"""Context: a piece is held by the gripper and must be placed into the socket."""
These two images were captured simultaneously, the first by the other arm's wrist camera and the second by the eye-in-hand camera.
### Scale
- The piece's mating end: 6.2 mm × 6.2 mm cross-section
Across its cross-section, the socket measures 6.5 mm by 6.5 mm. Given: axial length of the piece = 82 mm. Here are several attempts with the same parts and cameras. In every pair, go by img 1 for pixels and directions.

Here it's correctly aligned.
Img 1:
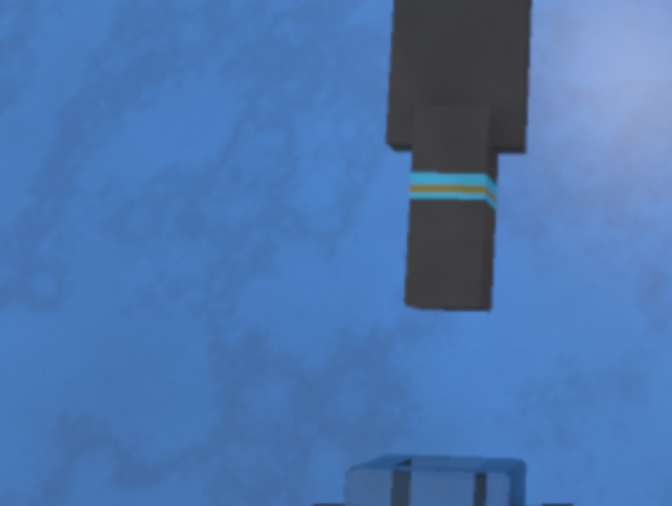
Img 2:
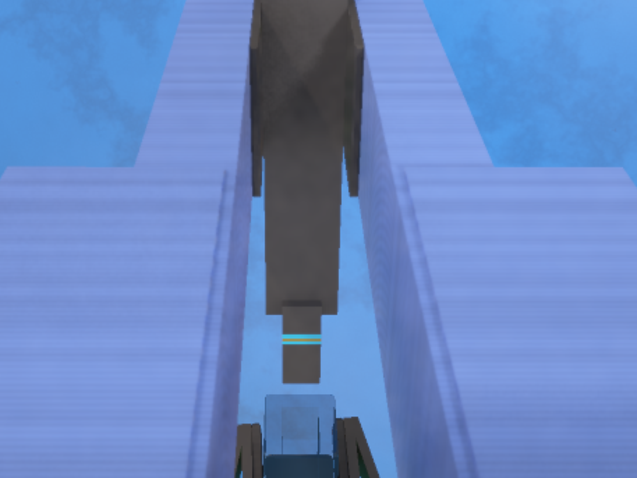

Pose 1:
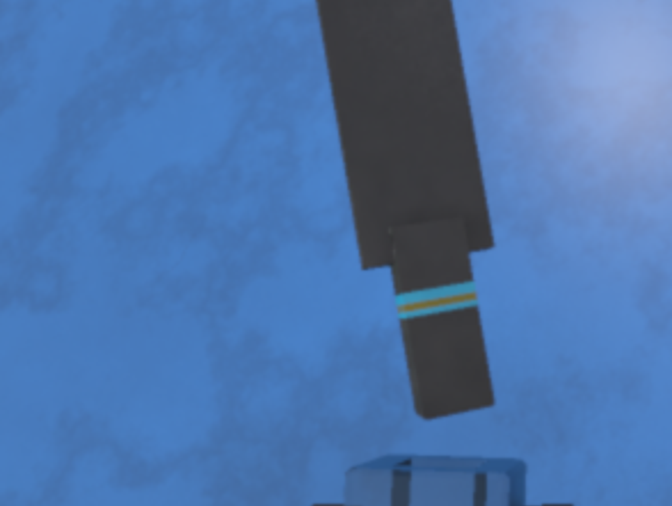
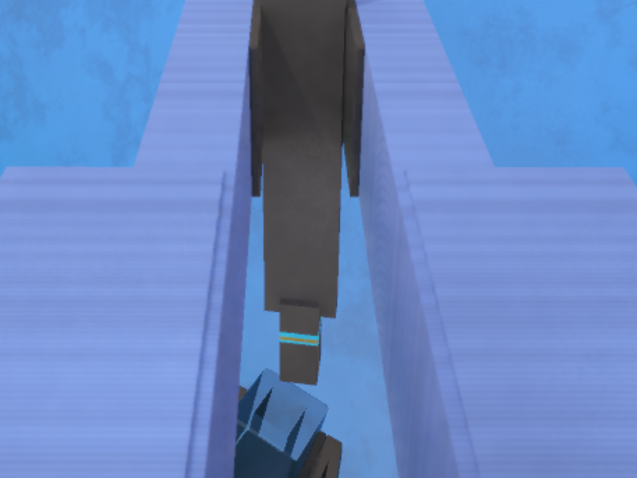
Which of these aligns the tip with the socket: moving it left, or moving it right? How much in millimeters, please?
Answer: Left, 1 mm
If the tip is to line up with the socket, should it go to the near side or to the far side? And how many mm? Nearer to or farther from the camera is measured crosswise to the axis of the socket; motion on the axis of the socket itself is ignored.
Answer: Near side, 6 mm
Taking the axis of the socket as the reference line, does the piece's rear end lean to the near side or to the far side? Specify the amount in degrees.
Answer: Near side, 3 degrees
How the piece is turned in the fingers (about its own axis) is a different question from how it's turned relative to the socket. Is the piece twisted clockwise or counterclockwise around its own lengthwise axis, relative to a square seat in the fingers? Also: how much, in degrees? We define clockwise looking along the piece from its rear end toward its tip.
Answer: Clockwise, 8 degrees
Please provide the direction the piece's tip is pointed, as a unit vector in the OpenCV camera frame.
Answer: [0.18, 0.98, -0.03]

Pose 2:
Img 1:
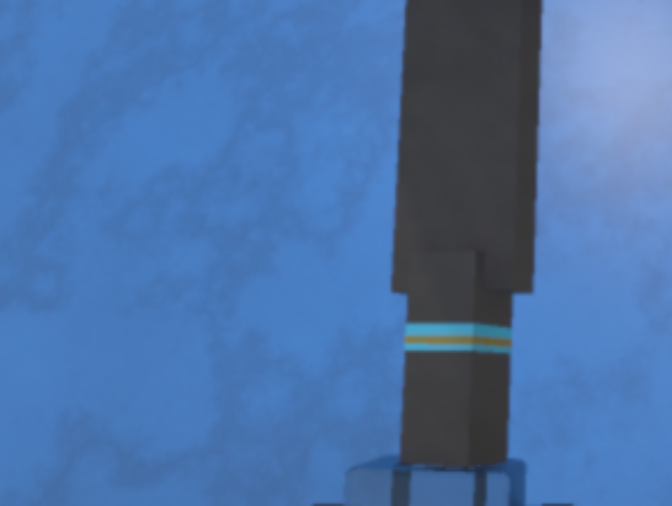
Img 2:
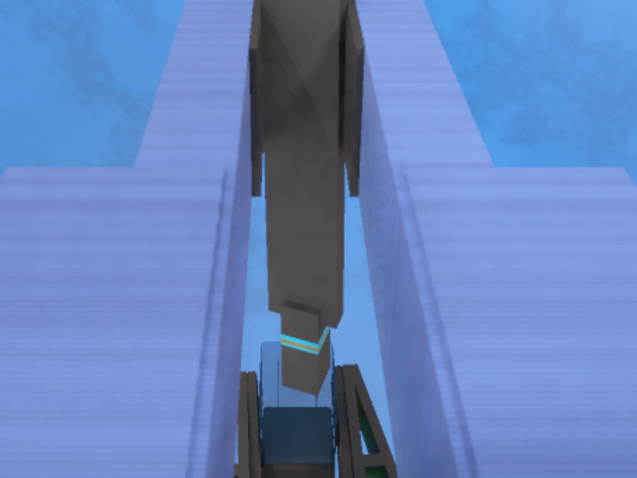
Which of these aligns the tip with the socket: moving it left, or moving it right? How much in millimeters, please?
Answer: Left, 1 mm
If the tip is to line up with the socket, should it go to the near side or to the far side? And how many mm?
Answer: Far side, 2 mm
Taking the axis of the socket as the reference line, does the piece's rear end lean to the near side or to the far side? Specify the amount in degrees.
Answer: Far side, 1 degree
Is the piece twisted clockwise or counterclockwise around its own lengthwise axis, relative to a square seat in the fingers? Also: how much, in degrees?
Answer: Clockwise, 21 degrees
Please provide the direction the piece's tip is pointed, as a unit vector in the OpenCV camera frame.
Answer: [-0.02, 0.99, -0.14]

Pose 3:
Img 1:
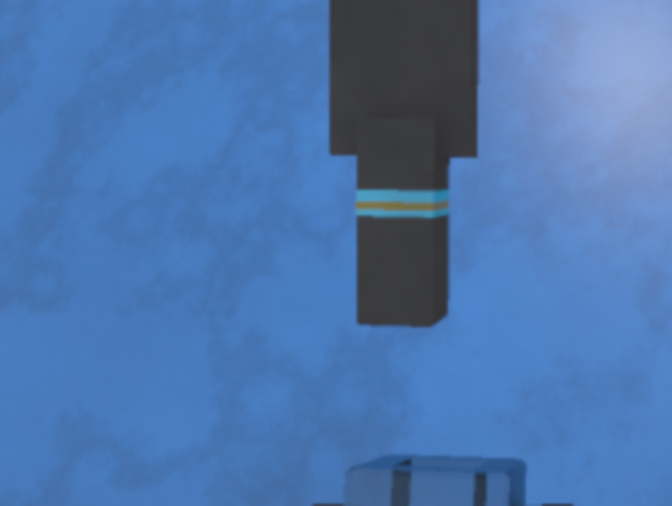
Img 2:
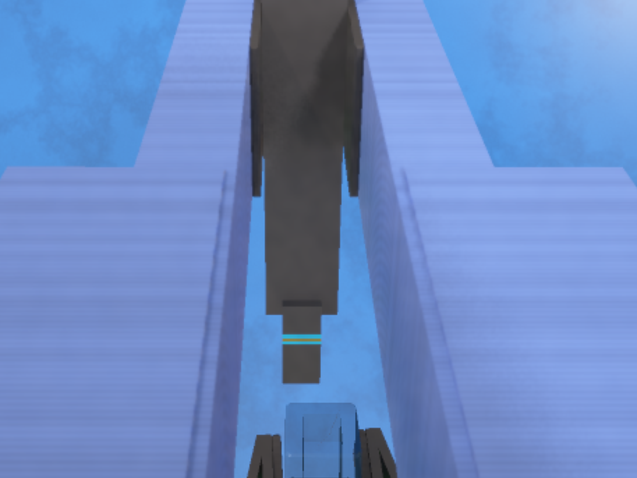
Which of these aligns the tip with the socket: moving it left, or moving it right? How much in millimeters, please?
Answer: Right, 4 mm
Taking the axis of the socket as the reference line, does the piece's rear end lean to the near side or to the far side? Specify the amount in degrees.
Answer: Near side, 11 degrees
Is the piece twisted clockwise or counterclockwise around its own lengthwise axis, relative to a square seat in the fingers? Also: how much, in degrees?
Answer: 0 degrees
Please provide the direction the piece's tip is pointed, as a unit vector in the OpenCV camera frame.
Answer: [-0.02, 1.00, 0.07]
